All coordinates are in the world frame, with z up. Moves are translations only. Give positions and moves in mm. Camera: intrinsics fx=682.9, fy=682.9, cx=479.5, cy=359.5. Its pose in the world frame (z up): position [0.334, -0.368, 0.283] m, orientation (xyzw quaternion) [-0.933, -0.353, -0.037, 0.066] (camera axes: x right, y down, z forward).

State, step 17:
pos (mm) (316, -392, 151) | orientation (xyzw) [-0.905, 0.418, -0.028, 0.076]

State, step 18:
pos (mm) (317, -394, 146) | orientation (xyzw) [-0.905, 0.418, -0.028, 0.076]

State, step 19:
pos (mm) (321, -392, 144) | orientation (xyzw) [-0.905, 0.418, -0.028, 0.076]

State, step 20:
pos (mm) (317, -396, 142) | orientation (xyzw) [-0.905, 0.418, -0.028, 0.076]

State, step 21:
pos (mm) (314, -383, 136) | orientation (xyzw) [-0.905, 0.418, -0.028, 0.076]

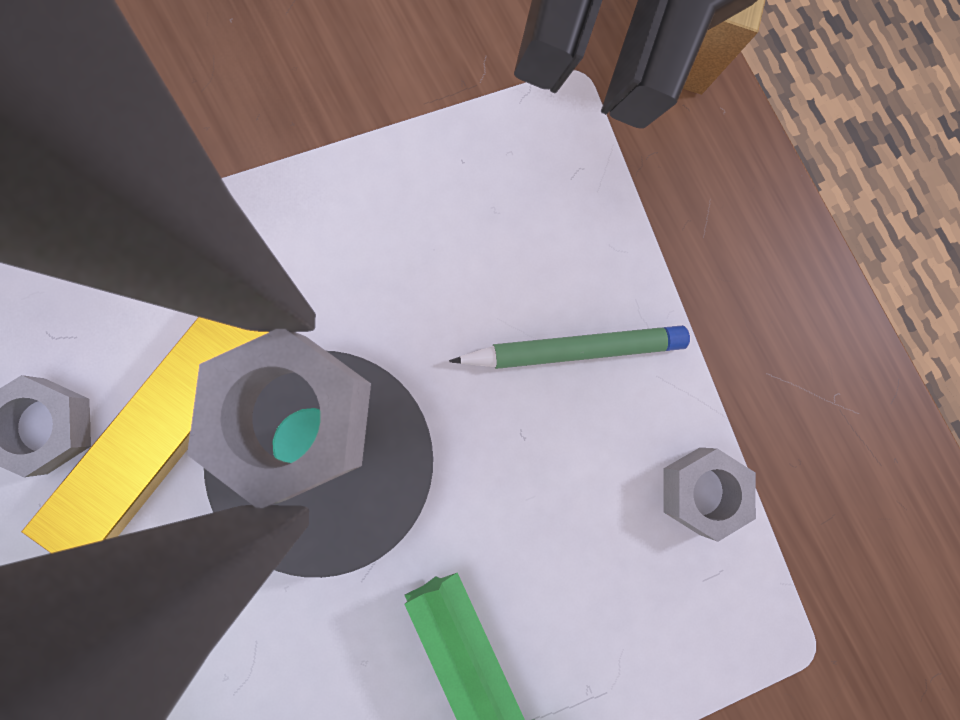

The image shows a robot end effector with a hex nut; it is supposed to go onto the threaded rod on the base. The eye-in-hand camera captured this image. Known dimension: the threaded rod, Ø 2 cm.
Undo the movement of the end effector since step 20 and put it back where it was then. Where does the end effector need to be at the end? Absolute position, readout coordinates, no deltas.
(317, -396, 142)

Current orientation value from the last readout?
[-0.905, 0.418, -0.028, 0.076]

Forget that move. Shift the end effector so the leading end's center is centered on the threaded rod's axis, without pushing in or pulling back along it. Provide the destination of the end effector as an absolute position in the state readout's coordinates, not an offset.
(318, -389, 136)

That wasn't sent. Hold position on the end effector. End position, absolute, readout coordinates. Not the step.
(314, -383, 136)
